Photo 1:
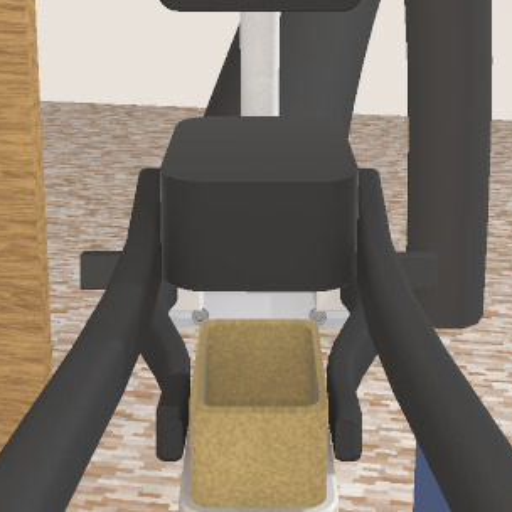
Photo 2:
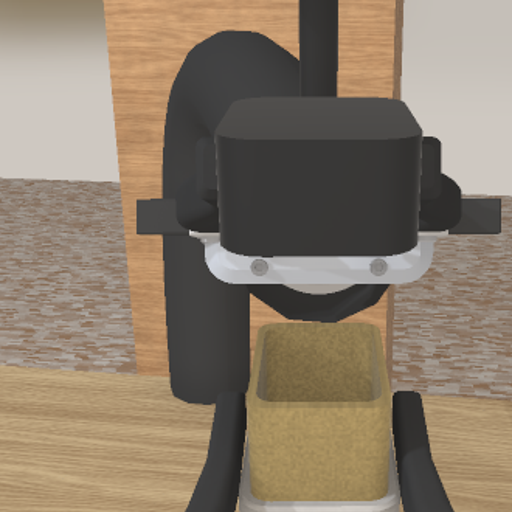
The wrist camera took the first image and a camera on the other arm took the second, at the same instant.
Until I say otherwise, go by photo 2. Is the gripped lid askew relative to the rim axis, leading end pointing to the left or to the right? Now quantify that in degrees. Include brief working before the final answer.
Leading end at (318,218)
10 mm back along its center line: (318,155)
If it were straight, that would be at (318,155)
The difference has a component of 0.0 px to the left
At about 6.57 px/mm, that's 0.0 / 6.57 = 0.0 mm
Its tail end leans asin(0.0 / 10) = 0° that way
=> 0°

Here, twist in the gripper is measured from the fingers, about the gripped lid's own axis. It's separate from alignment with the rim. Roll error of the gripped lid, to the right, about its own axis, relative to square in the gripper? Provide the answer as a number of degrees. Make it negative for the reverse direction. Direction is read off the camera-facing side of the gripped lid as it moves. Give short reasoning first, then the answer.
Across its leading end, its midline runs from (228,218) to (408,218)
Square in the fingers, that would run from (228,218) to (408,218)
So it's rolled about 0°
=> 0

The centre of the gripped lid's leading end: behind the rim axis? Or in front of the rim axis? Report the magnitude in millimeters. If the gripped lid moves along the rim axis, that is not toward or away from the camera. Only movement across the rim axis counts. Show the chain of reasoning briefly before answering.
Photo 2: leading end at (318,218), rim at (319,361)
Photo 1: leading end at (259,242), rim at (258,361)
Let g be the gap along the axis, d the offset away from photo 2's camera, and s the offset to the right in photo 2
s ≈ 0.0 mm
In photo 2 it looks 22.3 mm out along the axis: 0.9 g + 0.43 d = 22.3
In photo 1 it looks 18.2 mm out along the axis: 0.88 g - 0.47 d = 18.2
Solving: g = 22.8 mm, d = 4.0 mm
=> 4.0 mm behind
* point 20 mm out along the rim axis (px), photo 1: (259,249)
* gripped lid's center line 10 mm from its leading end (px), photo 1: (259,181)
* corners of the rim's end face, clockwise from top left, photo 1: (200,319), (317,319), (330,413), (187,413)
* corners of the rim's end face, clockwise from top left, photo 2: (259,323), (378,322), (393,407), (245,408)
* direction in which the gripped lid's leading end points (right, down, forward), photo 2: [0.00, 0.93, 0.38]
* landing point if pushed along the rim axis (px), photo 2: (319,350)
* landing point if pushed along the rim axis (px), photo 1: (258,373)

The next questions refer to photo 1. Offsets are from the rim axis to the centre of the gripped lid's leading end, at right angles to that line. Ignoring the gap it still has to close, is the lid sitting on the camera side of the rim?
Yes
